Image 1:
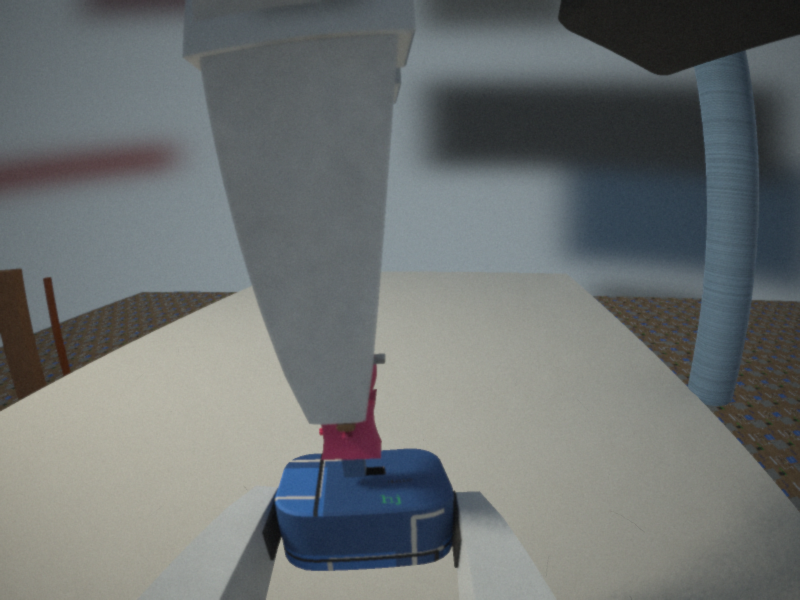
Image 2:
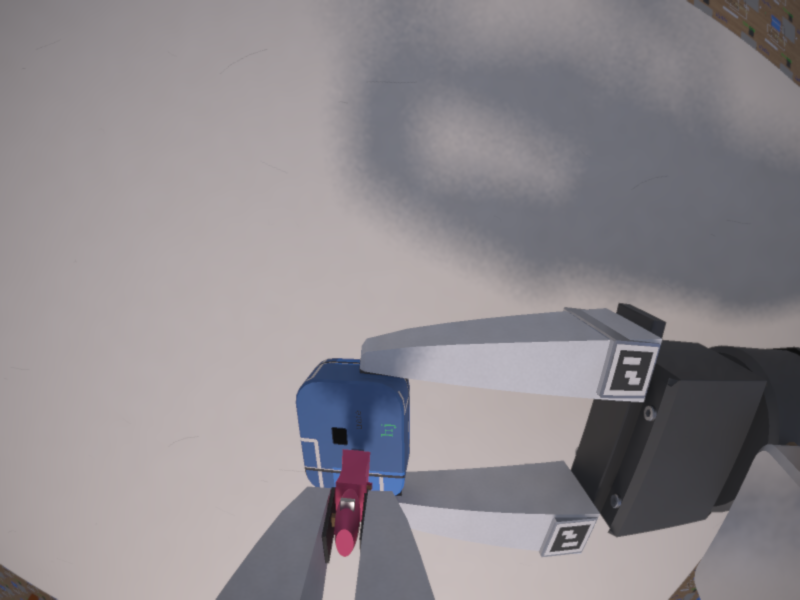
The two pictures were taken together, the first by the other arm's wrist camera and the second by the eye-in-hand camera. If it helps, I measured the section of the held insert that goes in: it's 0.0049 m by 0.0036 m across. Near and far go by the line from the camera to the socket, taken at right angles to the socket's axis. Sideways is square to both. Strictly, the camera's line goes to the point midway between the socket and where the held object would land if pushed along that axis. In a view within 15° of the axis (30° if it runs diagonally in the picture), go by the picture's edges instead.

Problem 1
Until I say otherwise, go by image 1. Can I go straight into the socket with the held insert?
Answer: No. Tilt the held insert's rear end 2° right and 7° away from the camera, pivoting on its leading end. Twist it 6° counterclockwise, as seen from its rear end. Shift the held insert 4.2 mm right and 5.5 mm away from the camera. Then guide it straight in.
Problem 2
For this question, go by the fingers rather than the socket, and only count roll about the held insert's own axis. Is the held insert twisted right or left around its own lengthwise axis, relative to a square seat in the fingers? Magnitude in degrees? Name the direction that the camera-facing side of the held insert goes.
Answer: Left, 4°
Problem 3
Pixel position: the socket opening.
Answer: [373, 471]
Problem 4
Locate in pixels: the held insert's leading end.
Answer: [355, 473]
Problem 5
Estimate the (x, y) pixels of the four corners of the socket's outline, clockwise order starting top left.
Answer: [361, 467], [384, 466], [385, 474], [362, 475]
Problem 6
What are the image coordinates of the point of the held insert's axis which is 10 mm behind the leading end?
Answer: [350, 436]
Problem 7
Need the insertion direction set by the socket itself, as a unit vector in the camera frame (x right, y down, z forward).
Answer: [0.03, 0.99, 0.11]
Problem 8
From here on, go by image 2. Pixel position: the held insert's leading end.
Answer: [357, 455]
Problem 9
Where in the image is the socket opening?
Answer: [339, 436]
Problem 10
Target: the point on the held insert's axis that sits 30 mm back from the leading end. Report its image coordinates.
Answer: [345, 534]
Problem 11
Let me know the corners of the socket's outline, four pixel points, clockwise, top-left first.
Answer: [331, 427], [346, 428], [347, 445], [333, 443]
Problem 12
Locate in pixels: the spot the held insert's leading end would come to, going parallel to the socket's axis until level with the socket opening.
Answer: [359, 450]
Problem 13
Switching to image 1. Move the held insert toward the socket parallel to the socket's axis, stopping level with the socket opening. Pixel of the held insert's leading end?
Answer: [356, 483]
